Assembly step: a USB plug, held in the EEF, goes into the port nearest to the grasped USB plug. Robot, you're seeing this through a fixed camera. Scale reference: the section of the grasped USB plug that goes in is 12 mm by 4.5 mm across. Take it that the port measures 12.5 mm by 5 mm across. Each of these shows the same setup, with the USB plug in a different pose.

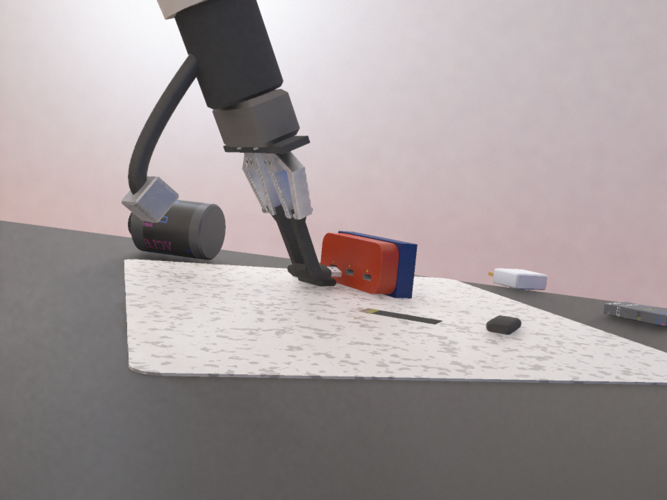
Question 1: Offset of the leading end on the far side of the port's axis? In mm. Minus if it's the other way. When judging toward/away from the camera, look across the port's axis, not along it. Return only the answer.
-0.2
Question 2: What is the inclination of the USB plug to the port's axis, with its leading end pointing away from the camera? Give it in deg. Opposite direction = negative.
0
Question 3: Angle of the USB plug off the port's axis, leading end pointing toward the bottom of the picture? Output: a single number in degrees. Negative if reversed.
0

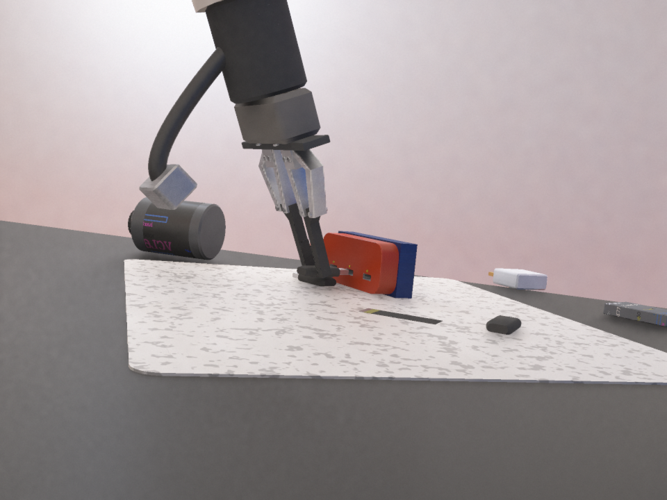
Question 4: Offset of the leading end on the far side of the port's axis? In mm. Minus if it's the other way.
3.7
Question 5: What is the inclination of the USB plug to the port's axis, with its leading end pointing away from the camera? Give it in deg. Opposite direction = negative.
7
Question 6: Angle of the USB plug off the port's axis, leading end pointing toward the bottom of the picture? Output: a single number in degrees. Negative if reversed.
-1

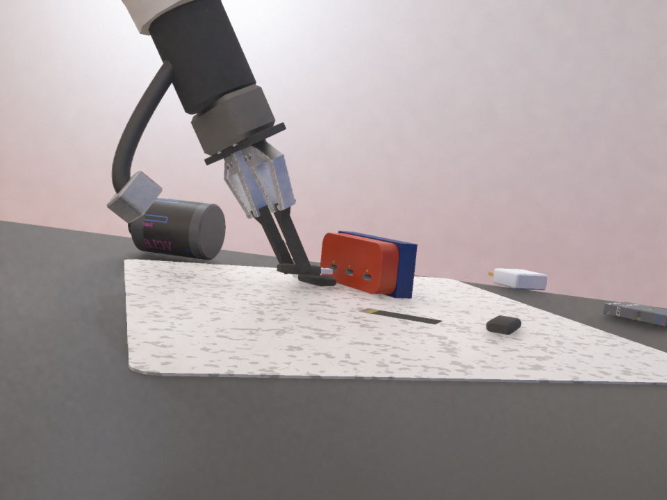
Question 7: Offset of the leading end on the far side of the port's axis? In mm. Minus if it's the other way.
0.0
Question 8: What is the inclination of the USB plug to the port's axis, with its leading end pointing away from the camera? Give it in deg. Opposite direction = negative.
-10
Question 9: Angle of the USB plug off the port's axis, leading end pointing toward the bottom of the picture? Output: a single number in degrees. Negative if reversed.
2

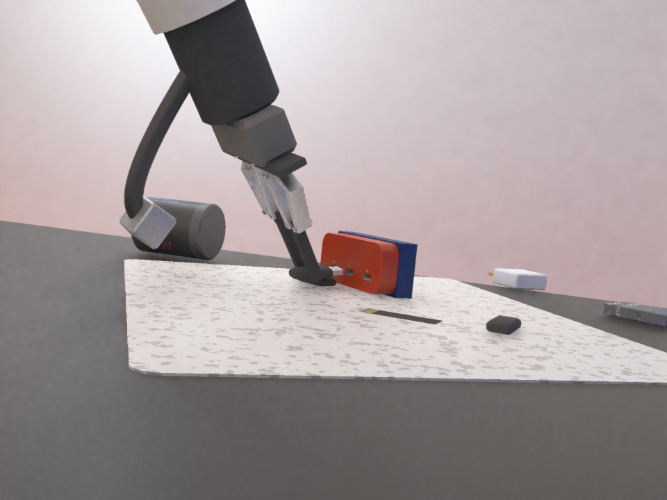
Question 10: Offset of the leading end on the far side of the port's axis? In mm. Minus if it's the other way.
1.5
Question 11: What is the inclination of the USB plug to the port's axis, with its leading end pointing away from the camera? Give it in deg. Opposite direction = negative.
-1
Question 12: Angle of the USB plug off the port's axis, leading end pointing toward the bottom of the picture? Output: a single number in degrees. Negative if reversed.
-5

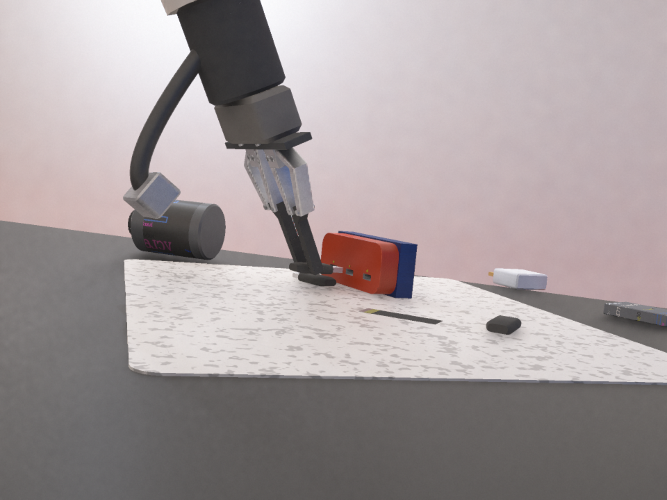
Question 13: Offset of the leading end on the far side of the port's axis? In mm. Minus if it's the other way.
-0.4
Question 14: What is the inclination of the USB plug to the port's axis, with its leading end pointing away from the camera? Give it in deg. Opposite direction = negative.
3
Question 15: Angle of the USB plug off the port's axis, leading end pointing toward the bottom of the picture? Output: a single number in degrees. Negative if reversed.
1

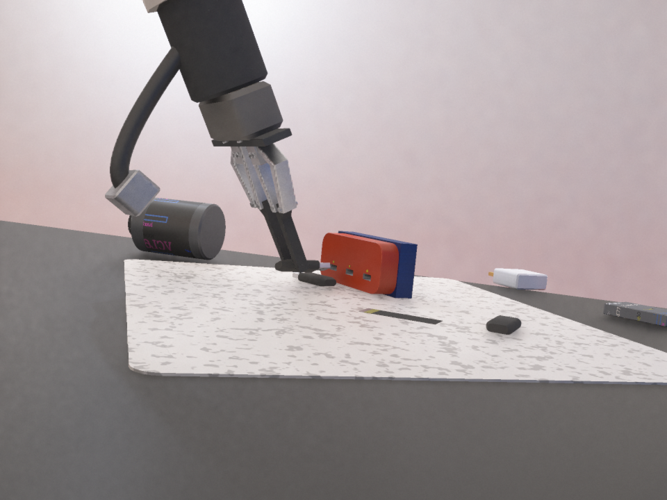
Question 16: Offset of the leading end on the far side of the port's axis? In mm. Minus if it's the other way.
-0.5
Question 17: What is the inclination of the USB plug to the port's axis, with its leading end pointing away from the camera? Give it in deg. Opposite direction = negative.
0
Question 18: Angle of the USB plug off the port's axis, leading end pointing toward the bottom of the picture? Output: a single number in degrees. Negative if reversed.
0

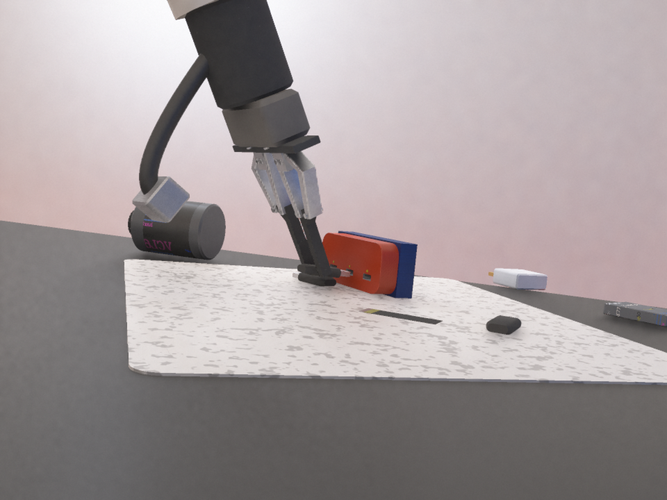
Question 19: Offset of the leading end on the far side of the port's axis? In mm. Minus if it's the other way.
-1.2
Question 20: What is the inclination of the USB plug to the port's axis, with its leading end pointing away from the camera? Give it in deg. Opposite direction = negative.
4
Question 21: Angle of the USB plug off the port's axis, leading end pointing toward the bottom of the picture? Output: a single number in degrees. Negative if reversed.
4

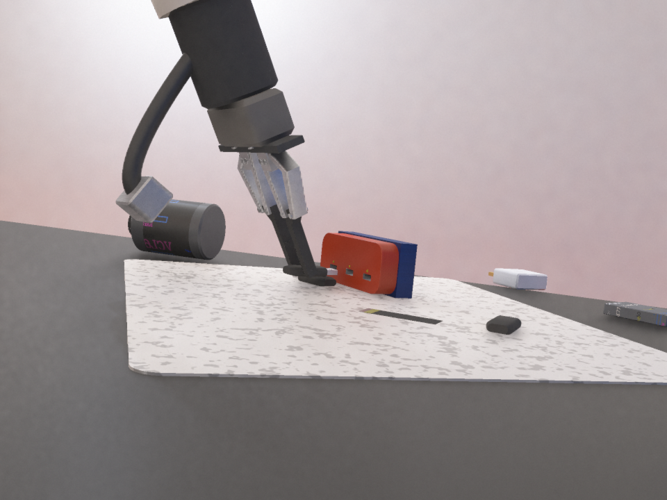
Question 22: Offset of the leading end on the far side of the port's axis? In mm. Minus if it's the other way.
0.0
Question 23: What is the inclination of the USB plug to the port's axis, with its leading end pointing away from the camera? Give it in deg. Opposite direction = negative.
0
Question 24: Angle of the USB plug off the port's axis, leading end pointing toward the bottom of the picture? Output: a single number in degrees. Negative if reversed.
0
